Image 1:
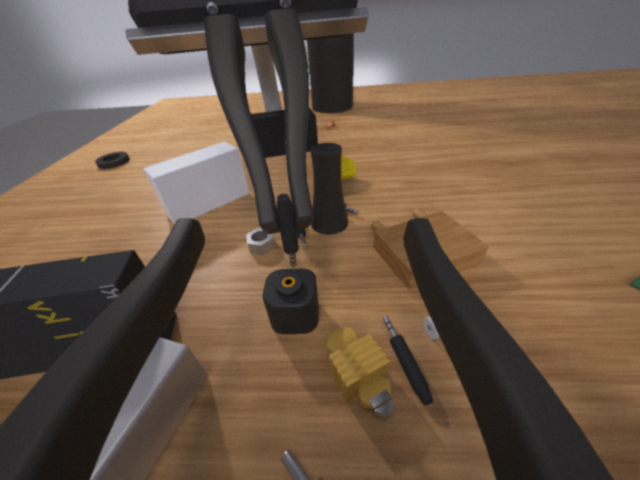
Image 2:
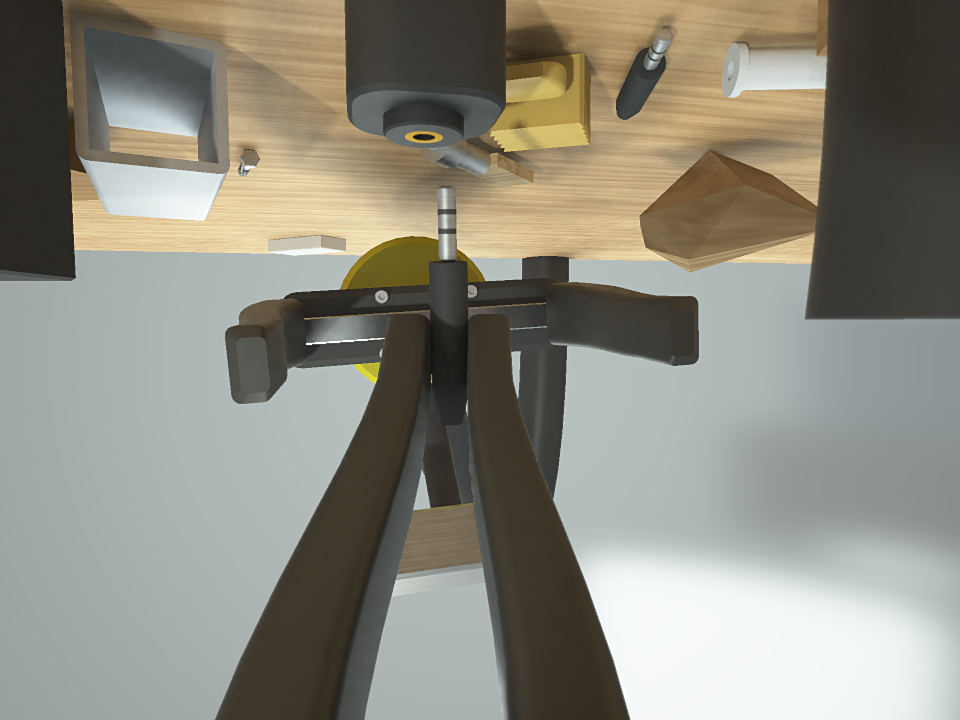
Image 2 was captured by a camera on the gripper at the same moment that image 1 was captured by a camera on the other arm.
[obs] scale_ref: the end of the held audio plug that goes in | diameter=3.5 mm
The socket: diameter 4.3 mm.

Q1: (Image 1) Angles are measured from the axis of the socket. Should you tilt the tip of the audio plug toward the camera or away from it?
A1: toward
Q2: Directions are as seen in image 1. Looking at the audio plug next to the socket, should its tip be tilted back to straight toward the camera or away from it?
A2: Its tip should be tilted back toward the camera.
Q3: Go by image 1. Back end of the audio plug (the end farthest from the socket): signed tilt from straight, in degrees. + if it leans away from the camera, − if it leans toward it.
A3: -10°
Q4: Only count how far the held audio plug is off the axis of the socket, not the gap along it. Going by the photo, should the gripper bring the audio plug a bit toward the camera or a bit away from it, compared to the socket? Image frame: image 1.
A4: A bit toward the camera, 2.0 mm.
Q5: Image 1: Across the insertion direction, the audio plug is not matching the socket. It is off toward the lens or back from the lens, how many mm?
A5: Back from the lens, 2.0 mm.
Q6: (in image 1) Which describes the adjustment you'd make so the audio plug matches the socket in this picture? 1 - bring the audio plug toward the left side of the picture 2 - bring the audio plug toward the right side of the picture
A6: 1
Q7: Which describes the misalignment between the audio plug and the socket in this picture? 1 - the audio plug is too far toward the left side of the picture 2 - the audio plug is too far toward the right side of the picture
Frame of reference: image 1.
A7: 2
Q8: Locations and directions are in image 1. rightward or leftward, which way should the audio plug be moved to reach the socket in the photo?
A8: leftward
